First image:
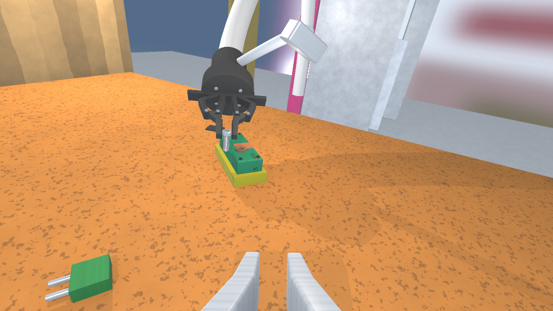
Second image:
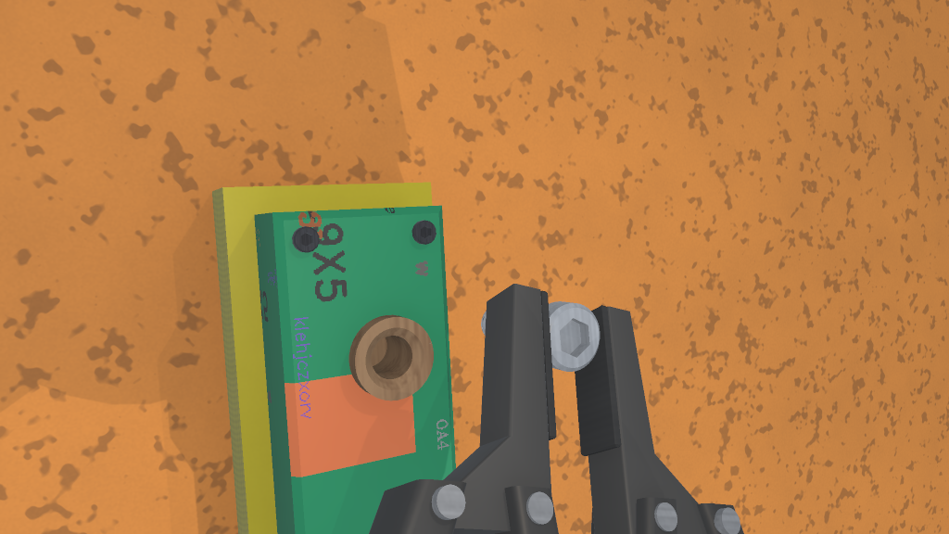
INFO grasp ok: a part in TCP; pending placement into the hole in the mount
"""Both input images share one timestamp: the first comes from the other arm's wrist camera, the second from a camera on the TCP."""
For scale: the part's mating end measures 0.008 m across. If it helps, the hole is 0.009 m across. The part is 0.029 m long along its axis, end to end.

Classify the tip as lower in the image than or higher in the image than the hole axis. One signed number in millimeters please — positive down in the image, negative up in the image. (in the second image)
-13.2
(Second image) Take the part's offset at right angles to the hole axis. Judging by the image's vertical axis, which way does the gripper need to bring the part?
Down
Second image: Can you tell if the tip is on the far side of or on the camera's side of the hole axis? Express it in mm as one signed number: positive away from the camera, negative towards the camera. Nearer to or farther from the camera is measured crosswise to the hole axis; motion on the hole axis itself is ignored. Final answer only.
19.5
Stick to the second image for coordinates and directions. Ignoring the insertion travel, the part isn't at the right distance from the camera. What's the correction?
Bring it closer to the camera.
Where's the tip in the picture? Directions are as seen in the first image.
(226, 150)
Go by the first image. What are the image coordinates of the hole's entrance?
(241, 147)
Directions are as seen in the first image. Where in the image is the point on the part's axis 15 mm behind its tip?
(226, 140)
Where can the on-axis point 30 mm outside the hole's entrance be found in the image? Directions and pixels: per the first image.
(242, 127)
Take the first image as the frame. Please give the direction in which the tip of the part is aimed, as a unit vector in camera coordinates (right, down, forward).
[-0.14, 0.87, 0.48]
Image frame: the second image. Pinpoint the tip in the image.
(496, 323)
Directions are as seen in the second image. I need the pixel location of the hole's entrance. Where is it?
(395, 358)
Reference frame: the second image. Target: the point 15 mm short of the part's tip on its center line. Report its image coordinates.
(533, 330)
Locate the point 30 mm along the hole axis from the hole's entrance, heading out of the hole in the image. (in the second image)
(462, 387)
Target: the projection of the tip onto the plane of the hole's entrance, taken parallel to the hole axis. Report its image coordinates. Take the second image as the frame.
(493, 322)
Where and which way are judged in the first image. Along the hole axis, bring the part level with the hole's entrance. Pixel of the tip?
(226, 150)
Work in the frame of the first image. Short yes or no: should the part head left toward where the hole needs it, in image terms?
No
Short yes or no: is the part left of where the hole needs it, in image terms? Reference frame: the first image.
Yes
